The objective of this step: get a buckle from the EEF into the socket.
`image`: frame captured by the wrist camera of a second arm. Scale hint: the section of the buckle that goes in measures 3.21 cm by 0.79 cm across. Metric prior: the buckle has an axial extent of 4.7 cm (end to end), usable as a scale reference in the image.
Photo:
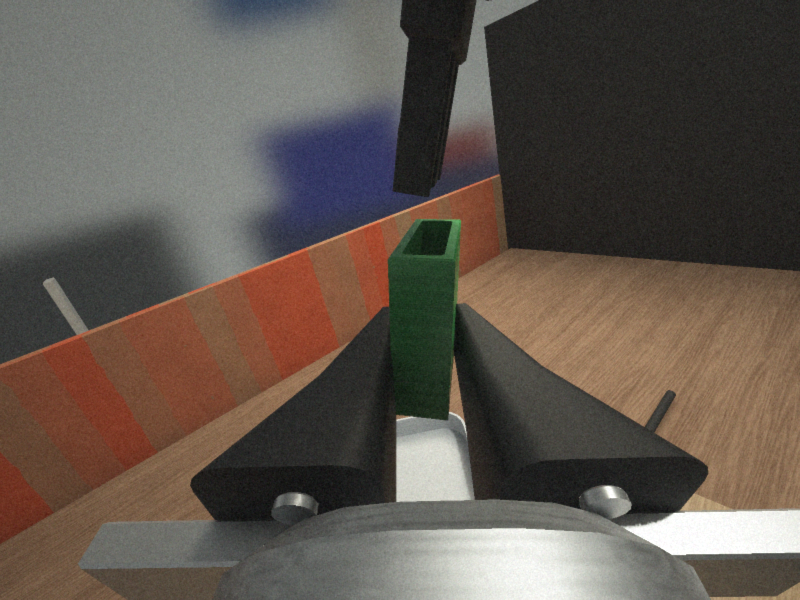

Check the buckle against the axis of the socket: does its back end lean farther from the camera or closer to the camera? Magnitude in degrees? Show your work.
Leading end at (419, 184)
30 mm back along its center line: (440, 37)
If it were straight, that would be at (419, 37)
The difference has a component of 2.0 px closer to the camera
At about 1.23 px/mm, that's 2.0 / 1.23 = 1.6 mm
Its back end leans asin(1.6 / 30) = 3° that way, so its leading end points farther from the camera
Answer: Closer, 3°

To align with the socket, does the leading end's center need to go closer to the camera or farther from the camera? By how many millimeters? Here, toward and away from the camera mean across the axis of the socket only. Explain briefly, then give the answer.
Leading end at (419, 184), socket at (431, 234)
Gap along the axis ≈ 10.3 mm
Pushed straight in, it lands at (419, 225)
Its miss has a component of 9.3 px farther from the camera
Scale that way ≈ 0.93 px/mm
Offset = 9.3 / 0.93 = 10.0 mm
Answer: Closer, 10.0 mm

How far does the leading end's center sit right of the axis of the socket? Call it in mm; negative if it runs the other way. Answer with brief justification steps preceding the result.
Leading end at (419, 184), socket at (431, 234)
Gap along the axis ≈ 10.3 mm
Pushed straight in, it lands at (419, 225)
Its miss has a component of 11.8 px left
Scale that way ≈ 4.06 px/mm
Offset = 11.8 / 4.06 = 2.9 mm
Answer: -2.9

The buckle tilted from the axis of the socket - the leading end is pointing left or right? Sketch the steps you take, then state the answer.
Leading end at (419, 184)
30 mm back along its center line: (440, 37)
If it were straight, that would be at (419, 37)
The difference has a component of 20.0 px right
At about 4.74 px/mm, that's 20.0 / 4.74 = 4.2 mm
Its back end leans asin(4.2 / 30) = 8° that way, so its leading end points left
Answer: Left
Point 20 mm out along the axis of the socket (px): (432, 141)
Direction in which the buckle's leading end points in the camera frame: [-0.12, 0.88, 0.46]
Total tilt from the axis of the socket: 9°
